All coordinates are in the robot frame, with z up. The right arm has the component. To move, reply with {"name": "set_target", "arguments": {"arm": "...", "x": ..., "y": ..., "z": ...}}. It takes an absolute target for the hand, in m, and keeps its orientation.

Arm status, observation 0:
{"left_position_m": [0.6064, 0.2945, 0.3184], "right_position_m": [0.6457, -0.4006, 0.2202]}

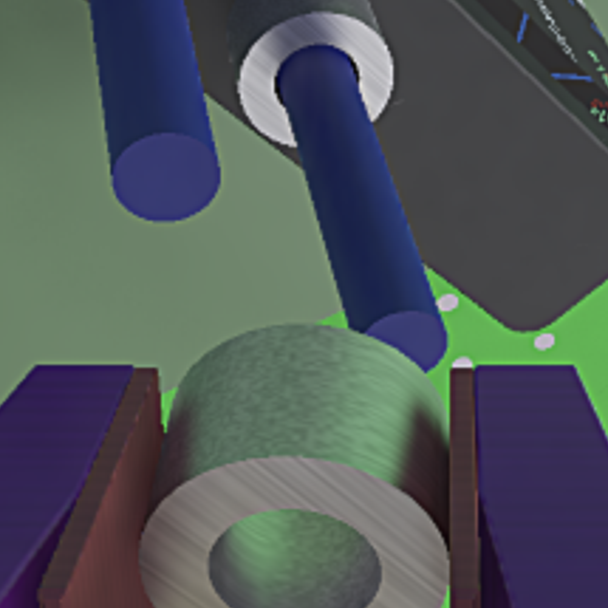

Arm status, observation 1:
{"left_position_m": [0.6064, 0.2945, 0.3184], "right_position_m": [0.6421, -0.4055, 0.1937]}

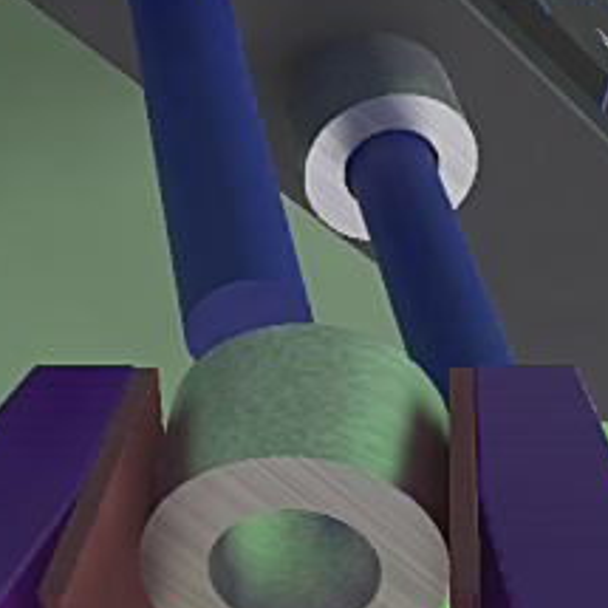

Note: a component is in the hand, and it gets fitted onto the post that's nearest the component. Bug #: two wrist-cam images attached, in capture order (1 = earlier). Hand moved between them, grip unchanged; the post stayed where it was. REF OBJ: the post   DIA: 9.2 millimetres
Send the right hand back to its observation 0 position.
{"name": "set_target", "arguments": {"arm": "right", "x": 0.6457, "y": -0.4006, "z": 0.2202}}
